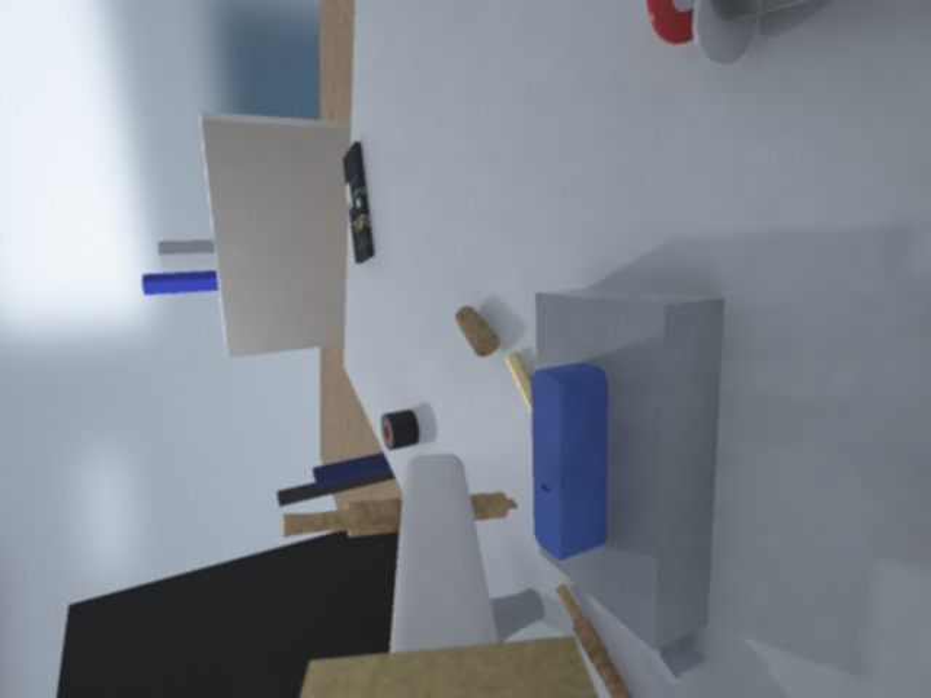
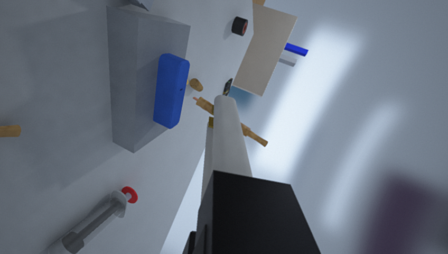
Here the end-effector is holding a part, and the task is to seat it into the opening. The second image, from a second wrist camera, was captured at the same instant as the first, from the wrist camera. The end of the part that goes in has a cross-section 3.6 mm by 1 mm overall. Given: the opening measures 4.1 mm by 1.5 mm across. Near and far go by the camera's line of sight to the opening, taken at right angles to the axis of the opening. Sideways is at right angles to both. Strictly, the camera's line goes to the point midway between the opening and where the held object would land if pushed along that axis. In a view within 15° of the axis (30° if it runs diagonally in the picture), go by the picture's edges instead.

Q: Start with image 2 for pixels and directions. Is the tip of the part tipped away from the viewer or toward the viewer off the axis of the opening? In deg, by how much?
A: toward, 5 degrees
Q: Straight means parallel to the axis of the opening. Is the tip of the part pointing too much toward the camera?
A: Yes
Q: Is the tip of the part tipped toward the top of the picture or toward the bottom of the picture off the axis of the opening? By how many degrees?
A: up, 9 degrees
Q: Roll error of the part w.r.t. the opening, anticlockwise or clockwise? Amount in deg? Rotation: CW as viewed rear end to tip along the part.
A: Unclear from this view: somewhere between 20 degrees clockwise and 23 degrees anticlockwise. A closer look or another angle would help.
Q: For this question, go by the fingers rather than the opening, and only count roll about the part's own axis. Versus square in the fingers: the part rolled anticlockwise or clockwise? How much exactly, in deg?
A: Unclear from this view: probably between 27 degrees clockwise and 16 degrees anticlockwise. A closer look or another angle would help.
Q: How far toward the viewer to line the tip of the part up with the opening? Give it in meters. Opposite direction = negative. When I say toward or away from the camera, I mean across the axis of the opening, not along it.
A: -0.0034
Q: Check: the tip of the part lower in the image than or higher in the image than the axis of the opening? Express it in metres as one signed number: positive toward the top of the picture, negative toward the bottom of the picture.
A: -0.0018
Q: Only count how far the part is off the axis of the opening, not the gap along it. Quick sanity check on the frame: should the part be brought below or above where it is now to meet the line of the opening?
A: Above
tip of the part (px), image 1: [514, 503]
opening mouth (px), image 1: [545, 488]
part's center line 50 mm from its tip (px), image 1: [351, 519]
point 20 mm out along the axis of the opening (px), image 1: [491, 503]
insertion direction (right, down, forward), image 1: [0.89, -0.12, 0.44]
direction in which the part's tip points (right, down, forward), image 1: [0.89, 0.05, 0.46]
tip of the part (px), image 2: [193, 97]
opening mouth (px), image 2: [181, 89]
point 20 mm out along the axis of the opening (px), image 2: [202, 99]
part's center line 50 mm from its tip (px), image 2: [247, 132]
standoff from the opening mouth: 0.0139 m
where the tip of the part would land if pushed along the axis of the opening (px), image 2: [178, 90]
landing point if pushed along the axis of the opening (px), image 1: [552, 492]
